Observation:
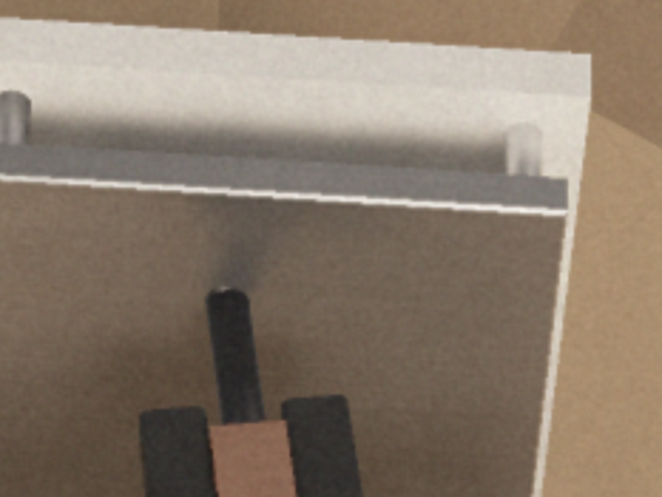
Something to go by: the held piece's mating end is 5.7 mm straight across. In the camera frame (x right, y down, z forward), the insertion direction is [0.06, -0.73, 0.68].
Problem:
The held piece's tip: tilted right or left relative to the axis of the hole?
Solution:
Left
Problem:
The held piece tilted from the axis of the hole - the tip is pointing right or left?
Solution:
Left
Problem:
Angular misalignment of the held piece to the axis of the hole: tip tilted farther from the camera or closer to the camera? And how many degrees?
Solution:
4 degrees farther
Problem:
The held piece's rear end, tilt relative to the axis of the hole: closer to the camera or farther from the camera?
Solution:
Closer
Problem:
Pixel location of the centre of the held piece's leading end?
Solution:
(227, 305)
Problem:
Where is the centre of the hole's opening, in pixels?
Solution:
(227, 301)
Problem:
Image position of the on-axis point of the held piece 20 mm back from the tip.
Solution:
(243, 419)
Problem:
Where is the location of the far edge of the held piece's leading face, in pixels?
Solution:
(226, 320)
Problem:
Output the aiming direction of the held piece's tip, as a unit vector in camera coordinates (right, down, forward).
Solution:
[-0.09, -0.68, 0.73]
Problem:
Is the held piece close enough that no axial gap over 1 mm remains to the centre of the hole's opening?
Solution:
Yes
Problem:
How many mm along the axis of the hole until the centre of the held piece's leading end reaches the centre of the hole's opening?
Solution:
0.6 mm
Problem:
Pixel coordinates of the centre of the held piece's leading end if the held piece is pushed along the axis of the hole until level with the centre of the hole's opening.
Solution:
(227, 301)
